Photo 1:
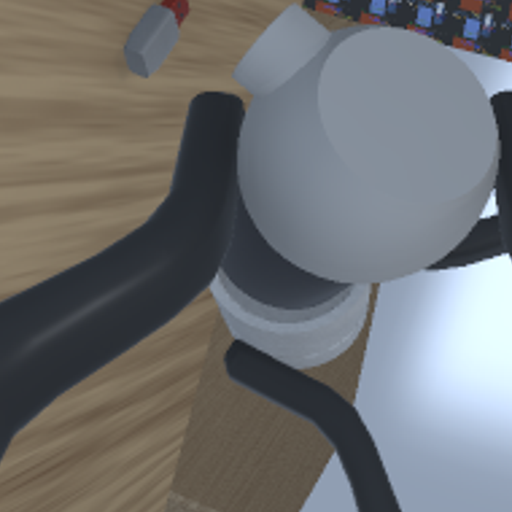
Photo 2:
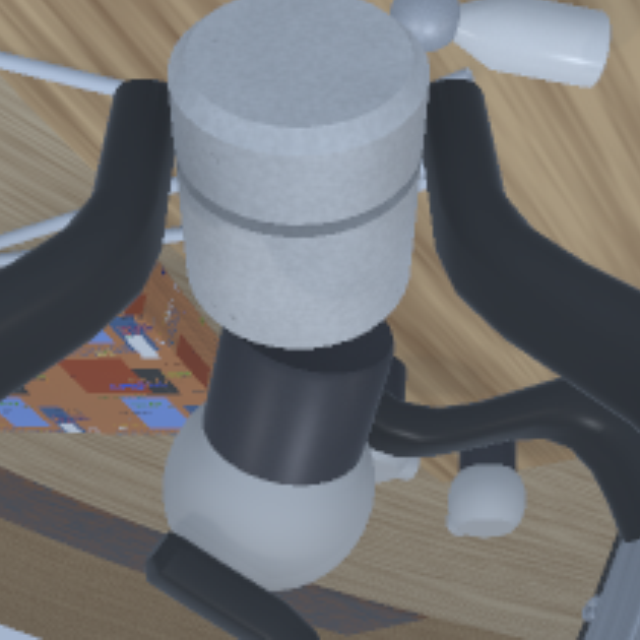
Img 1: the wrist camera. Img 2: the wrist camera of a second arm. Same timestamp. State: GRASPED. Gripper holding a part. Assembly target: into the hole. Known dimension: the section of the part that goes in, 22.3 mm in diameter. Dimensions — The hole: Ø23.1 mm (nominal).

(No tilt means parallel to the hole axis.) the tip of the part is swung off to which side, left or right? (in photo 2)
right
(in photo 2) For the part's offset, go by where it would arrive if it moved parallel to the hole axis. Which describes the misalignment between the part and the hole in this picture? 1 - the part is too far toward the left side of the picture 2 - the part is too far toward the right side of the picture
2
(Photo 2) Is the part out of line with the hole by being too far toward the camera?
Yes
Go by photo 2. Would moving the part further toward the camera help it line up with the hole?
No
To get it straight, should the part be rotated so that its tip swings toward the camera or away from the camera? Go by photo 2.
Toward the camera
